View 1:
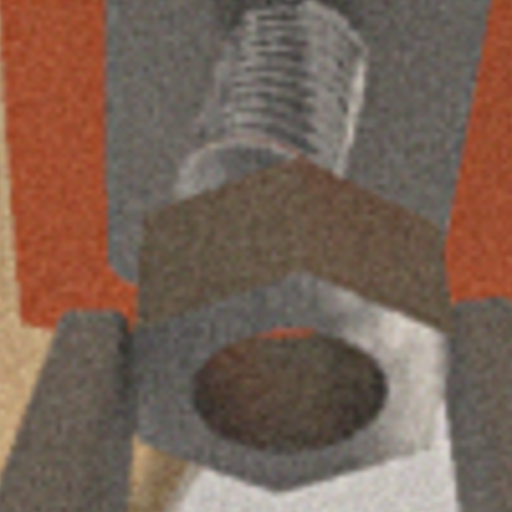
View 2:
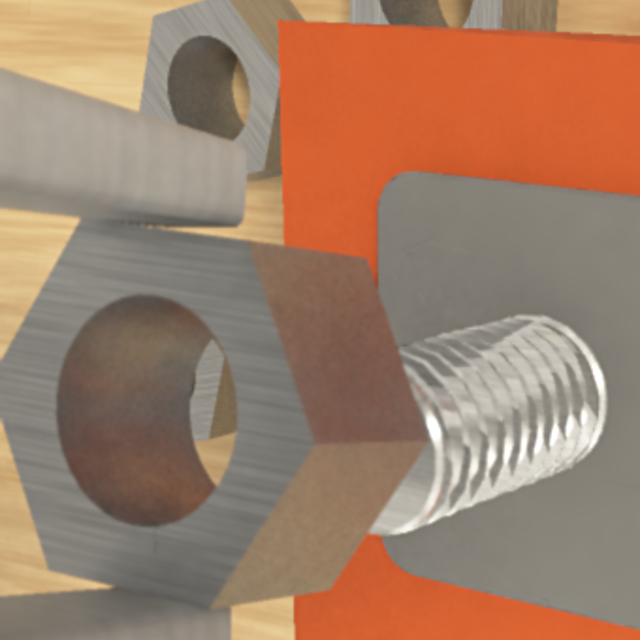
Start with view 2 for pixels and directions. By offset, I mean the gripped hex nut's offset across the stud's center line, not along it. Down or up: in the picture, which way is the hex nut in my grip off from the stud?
up
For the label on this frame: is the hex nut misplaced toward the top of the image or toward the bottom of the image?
Top
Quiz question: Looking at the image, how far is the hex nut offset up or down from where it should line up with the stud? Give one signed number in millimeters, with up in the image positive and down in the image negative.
+6.3 mm
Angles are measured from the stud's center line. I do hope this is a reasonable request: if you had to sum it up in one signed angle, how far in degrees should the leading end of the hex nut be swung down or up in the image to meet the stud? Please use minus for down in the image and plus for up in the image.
+10°
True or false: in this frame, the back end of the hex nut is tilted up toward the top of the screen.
True
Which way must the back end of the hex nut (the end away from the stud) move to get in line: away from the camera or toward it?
Away from the camera
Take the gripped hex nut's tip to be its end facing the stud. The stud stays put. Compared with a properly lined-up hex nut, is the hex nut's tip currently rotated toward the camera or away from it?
The tip is rotated 7° away from the camera.
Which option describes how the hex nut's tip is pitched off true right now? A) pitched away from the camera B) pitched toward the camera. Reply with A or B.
A
